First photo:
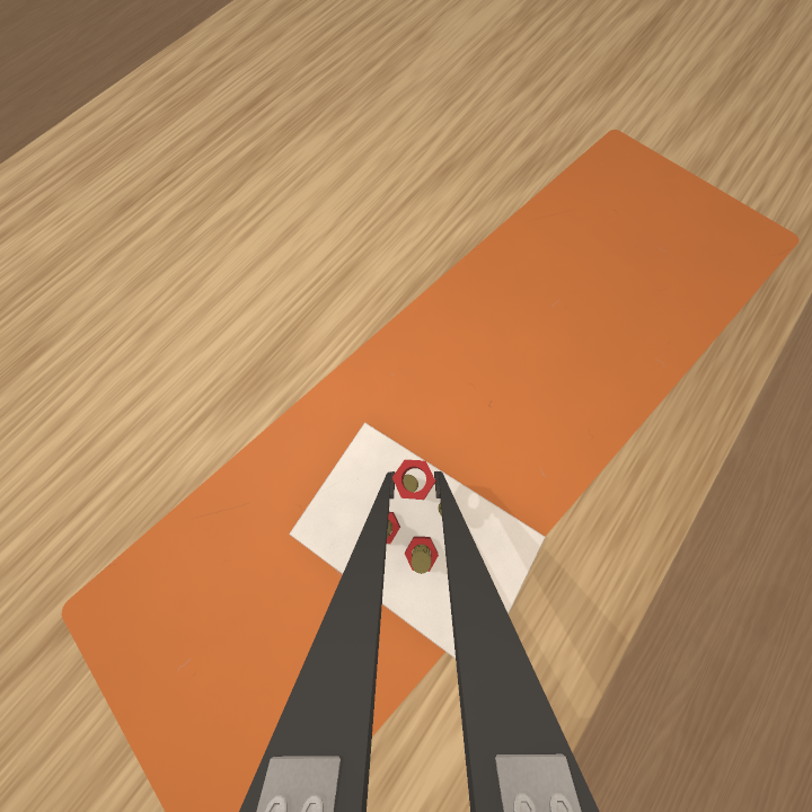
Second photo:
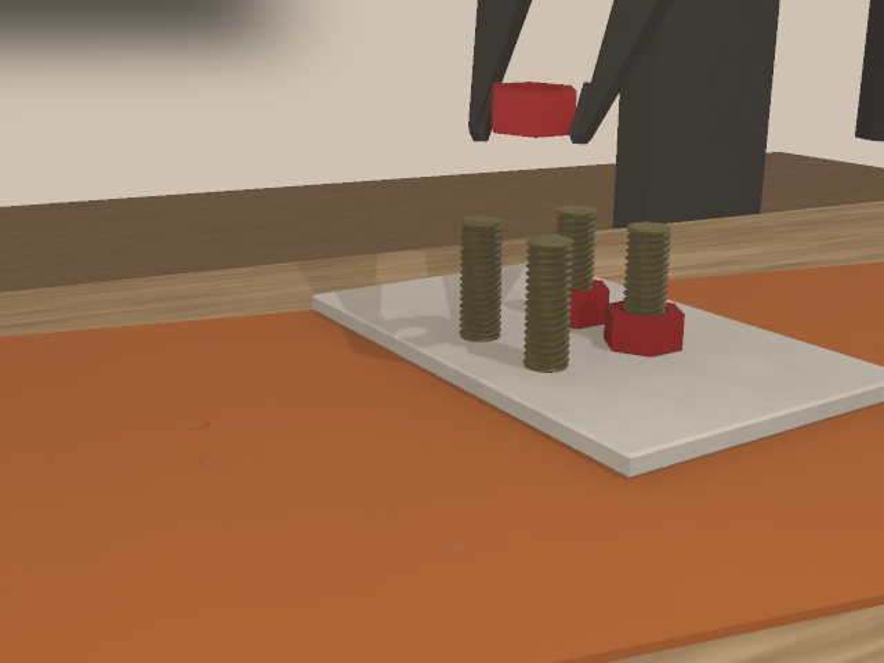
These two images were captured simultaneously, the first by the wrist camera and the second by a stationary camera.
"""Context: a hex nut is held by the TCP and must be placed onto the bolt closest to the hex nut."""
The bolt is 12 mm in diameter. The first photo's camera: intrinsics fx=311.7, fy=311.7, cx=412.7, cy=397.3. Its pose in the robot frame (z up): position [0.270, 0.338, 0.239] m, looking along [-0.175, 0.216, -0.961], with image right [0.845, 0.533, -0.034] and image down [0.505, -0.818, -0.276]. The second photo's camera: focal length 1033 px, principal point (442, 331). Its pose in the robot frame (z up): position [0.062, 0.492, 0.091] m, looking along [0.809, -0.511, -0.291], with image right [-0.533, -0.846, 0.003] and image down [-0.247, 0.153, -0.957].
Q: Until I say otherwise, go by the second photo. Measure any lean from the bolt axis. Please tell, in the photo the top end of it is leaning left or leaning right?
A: right
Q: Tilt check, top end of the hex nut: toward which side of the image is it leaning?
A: Right
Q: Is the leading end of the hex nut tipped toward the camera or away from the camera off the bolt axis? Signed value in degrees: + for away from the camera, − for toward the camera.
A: +3
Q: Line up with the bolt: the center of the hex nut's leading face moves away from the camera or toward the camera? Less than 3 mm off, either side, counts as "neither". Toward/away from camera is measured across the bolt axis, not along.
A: neither
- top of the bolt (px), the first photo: (408, 484)
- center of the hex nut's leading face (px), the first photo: (415, 480)
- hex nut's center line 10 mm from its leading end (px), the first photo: (413, 479)
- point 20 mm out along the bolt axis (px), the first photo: (406, 483)
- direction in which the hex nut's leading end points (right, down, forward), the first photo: [0.08, 0.32, 0.95]
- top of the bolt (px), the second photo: (550, 239)
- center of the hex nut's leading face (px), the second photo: (531, 130)
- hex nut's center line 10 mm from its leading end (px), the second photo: (533, 88)
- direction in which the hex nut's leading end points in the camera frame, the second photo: [-0.02, 0.94, 0.35]
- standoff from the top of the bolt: 26.6 mm
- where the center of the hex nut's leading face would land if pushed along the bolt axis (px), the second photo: (528, 238)
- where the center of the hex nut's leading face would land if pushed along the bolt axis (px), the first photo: (416, 481)
